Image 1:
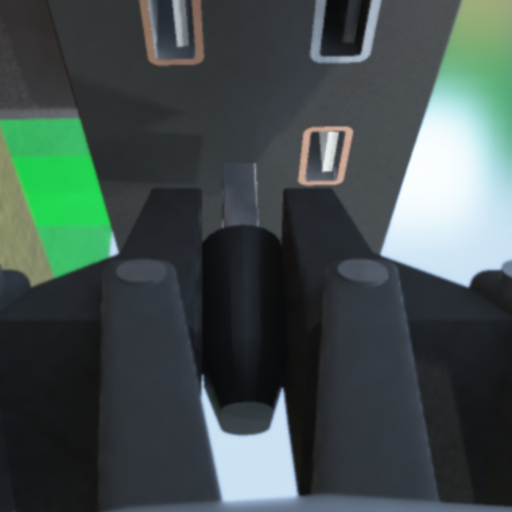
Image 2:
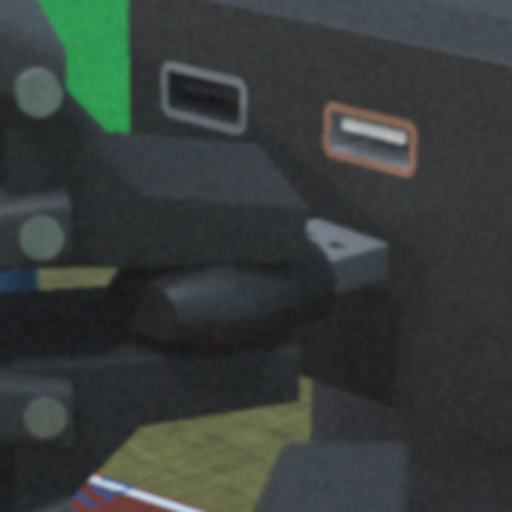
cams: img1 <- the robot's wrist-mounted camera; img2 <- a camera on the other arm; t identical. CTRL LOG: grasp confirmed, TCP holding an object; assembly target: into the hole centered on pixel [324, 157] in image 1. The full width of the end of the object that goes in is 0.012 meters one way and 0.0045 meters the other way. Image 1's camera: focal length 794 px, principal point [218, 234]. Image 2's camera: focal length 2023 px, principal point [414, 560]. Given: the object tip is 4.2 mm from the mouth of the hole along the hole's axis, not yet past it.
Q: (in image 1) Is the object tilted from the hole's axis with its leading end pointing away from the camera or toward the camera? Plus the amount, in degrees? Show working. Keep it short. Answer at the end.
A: If it were straight, the object would be seen about 57° from end-on
It's seen about 54° from end-on
Its tail end leans 57 - 54 = 3° toward the camera, so its leading end points away from the camera
Answer: Away, 3°
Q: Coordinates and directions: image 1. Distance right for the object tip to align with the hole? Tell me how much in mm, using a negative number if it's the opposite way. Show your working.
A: Leading end at [237, 188], hole at [324, 157]
Gap along the axis ≈ 4.2 mm
Pushed straight in, it lands at [237, 163]
Its miss has a component of 87.3 px left
Scale that way ≈ 7.03 px/mm
Offset = 87.3 / 7.03 = 12.4 mm
Answer: 12.4
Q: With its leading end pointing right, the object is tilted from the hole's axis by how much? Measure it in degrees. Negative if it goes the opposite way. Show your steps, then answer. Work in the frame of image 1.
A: Leading end at [237, 188]
30 mm back along its center line: [244, 389]
If it were straight, that would be at [242, 394]
The difference has a component of 3.8 px right
At about 8.23 px/mm, that's 3.8 / 8.23 = 0.5 mm
Its tail end leans asin(0.5 / 30) = 1° that way, so its leading end points left
Answer: -1
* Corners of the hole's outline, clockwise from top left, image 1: [310, 131], [346, 130], [336, 180], [304, 181]
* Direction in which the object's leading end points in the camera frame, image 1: [-0.01, -0.84, 0.54]
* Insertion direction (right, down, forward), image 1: [0.00, -0.87, 0.49]
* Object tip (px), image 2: [351, 248]
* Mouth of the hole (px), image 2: [369, 139]
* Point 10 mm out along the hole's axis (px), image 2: [315, 154]
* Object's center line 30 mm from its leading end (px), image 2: [167, 300]
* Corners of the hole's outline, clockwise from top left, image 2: [330, 110], [410, 129], [408, 169], [329, 149]
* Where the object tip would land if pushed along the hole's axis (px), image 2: [372, 241]
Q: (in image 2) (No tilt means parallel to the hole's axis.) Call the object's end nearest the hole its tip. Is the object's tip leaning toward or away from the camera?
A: It's leaning toward the camera.
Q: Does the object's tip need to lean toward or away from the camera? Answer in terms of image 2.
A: It needs to lean away from the camera.
